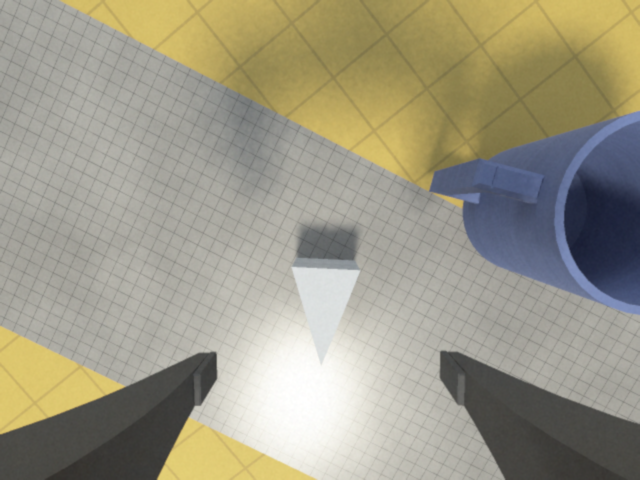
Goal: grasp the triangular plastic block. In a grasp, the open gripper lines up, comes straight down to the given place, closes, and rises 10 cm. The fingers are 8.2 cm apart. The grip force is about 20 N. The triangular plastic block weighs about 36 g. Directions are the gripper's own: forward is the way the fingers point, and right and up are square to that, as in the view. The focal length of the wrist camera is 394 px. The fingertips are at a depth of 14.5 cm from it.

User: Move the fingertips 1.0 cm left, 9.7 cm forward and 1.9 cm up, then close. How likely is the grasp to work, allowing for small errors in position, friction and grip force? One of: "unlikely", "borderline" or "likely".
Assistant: likely

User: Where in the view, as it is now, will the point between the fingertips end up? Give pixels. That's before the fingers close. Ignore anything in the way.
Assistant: (309, 269)

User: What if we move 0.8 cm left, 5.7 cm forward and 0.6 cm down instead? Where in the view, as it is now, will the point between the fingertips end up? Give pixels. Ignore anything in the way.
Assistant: (311, 331)

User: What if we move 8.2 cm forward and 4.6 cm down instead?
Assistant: (327, 383)

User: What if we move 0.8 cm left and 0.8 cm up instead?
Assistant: (306, 342)

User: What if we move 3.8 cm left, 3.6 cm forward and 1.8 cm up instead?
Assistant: (244, 293)
